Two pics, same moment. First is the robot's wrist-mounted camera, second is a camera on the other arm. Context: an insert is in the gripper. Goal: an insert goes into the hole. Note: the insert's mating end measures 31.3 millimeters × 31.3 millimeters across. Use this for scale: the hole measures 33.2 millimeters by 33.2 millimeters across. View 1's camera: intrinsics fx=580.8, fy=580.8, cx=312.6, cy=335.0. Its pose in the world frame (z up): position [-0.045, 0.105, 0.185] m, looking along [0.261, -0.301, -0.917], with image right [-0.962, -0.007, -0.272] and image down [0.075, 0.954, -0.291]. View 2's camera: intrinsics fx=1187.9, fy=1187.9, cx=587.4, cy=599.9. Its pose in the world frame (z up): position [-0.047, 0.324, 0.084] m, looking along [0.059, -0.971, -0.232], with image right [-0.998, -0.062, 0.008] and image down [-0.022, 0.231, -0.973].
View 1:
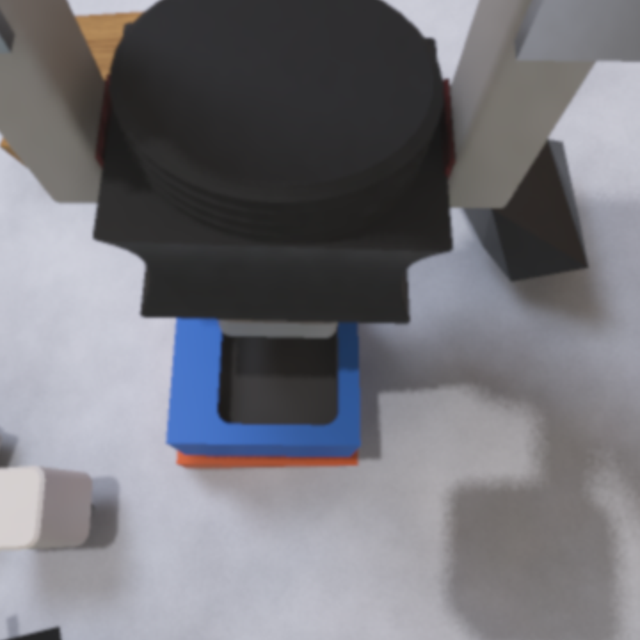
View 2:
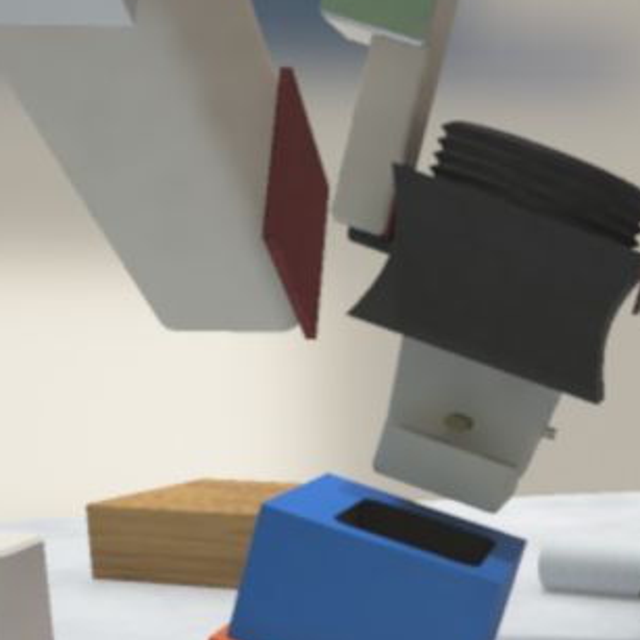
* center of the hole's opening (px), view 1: (279, 365)
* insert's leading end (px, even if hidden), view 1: (279, 285)
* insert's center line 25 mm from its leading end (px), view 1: (279, 241)
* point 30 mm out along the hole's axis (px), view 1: (276, 332)
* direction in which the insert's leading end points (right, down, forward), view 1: [-0.05, 0.33, 0.94]
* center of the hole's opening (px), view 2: (419, 530)
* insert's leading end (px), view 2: (443, 486)
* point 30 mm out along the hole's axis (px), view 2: (457, 402)
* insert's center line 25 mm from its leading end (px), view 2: (476, 386)
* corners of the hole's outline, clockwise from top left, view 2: (328, 519), (366, 496), (499, 541), (478, 569)
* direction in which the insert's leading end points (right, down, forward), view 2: [-0.33, 0.92, 0.20]
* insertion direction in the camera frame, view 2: [-0.31, 0.92, 0.24]
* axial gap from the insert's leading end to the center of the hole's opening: 7.4 mm
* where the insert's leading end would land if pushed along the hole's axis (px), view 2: (435, 515)
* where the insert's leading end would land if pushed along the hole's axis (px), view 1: (279, 295)
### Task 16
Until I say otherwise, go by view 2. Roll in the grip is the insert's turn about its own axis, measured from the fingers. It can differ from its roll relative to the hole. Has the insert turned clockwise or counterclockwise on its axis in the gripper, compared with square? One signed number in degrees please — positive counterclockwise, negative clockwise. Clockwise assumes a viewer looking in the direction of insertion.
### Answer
0
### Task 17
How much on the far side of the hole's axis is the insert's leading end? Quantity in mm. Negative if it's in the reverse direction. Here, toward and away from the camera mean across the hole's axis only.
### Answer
20.9
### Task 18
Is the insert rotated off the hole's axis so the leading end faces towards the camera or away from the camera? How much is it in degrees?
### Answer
towards, 2 degrees
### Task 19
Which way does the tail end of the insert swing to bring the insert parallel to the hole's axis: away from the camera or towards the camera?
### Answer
towards
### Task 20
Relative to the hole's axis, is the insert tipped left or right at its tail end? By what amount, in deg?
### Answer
right, 1 degree
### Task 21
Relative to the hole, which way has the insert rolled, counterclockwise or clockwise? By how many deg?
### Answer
0 degrees
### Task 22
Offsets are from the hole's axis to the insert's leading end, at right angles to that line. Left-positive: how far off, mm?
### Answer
-2.5 mm
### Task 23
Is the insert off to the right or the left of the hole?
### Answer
It's off to the right.
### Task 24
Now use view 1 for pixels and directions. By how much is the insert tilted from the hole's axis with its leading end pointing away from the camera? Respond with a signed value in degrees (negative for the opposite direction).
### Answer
-2
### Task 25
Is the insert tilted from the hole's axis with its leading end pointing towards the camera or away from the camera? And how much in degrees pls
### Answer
towards, 2 degrees
